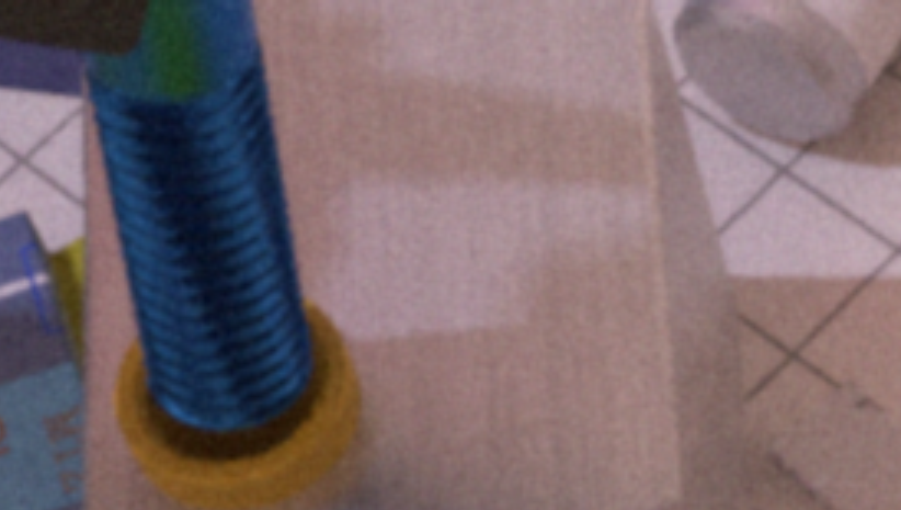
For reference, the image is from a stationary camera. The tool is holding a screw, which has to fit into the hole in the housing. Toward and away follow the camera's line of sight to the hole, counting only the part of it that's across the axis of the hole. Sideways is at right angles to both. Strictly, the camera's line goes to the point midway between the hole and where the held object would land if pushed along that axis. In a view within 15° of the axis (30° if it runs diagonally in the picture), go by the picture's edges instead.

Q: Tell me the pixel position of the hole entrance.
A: (230, 380)

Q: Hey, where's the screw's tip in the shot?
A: (230, 372)

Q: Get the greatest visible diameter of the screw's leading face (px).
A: 153 px

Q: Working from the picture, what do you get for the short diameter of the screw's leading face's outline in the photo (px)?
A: 112 px

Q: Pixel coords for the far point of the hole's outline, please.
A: (200, 315)

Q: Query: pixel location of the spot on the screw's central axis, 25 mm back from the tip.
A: (204, 230)

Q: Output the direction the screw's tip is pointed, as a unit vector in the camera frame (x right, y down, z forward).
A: [-0.06, 0.59, 0.81]

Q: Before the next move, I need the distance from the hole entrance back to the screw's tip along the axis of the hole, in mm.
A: 2 mm

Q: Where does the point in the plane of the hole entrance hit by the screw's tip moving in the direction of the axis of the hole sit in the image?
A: (234, 380)

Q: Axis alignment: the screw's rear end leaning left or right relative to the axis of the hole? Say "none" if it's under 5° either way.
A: right

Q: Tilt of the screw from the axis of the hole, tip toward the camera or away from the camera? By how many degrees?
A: toward, 4.6°

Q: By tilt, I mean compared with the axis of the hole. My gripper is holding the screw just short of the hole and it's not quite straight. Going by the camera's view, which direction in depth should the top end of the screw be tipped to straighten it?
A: Toward the camera
